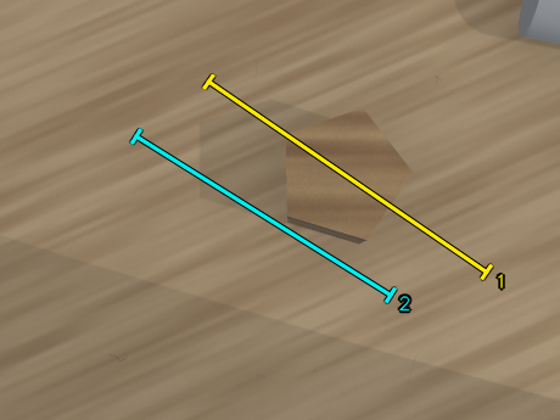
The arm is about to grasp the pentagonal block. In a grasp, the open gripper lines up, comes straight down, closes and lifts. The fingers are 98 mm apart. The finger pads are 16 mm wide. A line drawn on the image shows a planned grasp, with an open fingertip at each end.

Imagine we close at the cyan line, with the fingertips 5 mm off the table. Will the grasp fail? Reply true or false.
true
